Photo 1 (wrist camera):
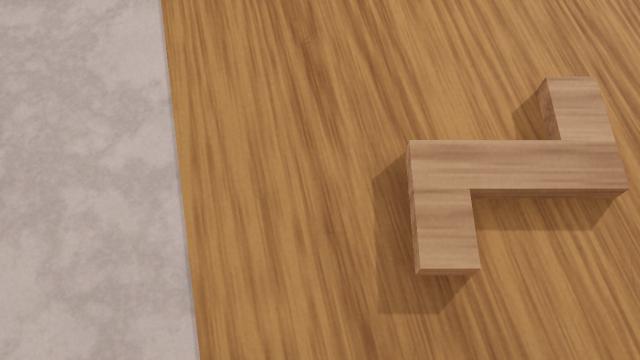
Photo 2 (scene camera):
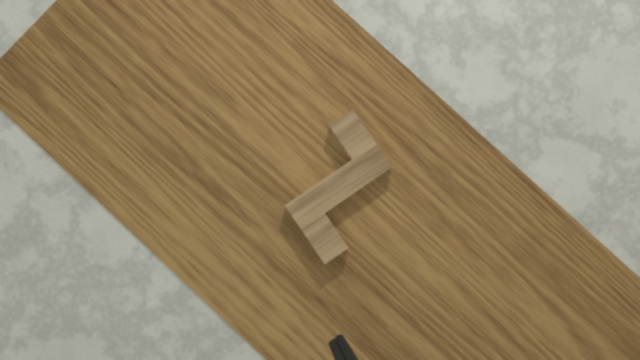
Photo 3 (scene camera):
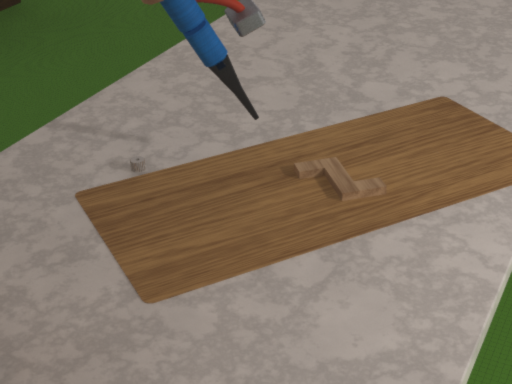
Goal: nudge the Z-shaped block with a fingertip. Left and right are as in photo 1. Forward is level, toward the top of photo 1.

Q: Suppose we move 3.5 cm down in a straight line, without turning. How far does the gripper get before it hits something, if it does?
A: All the way
